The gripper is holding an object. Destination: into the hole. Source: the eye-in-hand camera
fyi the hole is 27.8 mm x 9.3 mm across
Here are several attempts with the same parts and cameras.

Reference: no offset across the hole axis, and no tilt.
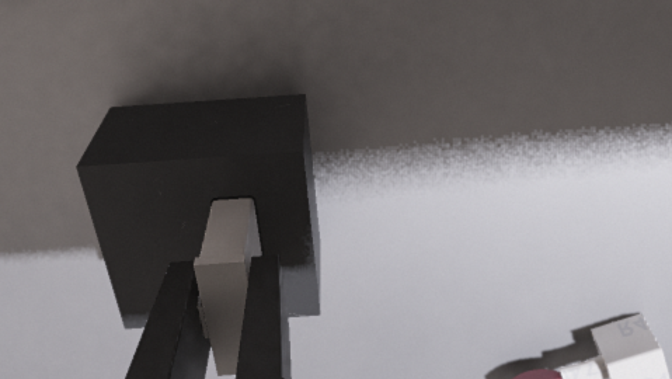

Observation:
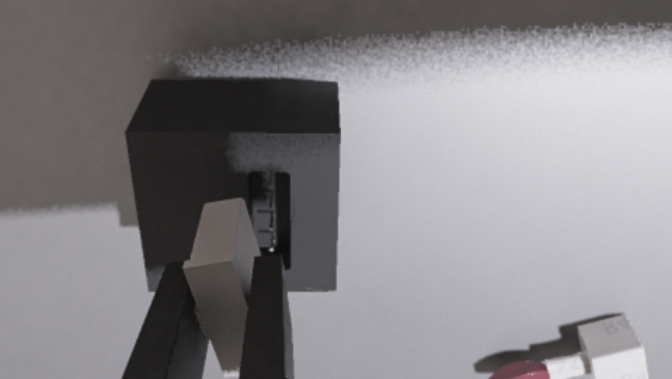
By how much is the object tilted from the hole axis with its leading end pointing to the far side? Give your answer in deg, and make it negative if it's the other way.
0

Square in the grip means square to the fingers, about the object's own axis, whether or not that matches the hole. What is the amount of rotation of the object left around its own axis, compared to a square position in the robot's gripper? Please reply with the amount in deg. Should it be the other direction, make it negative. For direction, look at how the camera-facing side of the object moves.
+7

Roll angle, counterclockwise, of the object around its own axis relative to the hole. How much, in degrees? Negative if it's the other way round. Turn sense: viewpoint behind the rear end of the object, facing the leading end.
+12

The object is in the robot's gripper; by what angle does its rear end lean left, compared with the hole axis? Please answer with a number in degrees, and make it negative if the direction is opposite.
0

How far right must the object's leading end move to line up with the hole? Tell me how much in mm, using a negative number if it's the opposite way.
+5.8

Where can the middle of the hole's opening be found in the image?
(270, 222)

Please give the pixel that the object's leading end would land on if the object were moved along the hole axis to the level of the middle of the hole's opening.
(244, 223)

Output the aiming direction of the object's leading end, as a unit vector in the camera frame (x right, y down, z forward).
[-0.04, -0.48, 0.87]
